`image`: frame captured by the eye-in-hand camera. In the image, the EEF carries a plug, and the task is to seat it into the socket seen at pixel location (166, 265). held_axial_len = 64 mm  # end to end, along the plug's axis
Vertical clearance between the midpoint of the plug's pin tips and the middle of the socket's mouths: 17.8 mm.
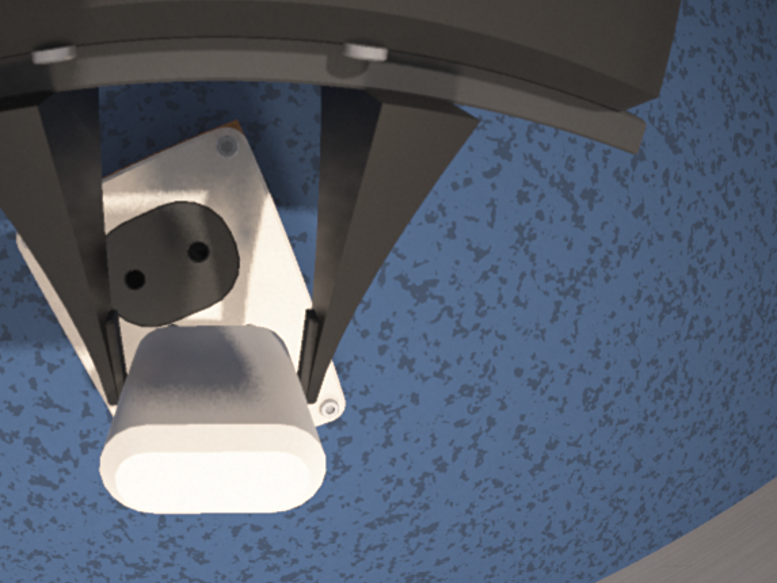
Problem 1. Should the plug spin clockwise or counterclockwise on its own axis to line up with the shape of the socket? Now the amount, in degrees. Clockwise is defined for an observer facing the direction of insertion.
Counterclockwise, 23°

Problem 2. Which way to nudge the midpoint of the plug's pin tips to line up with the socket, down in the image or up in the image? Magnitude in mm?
Up, 12.9 mm

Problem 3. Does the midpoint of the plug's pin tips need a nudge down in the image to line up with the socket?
No
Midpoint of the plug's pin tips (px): (211, 331)
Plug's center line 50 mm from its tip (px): (212, 433)
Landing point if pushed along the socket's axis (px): (211, 310)
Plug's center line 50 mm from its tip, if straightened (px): (212, 433)
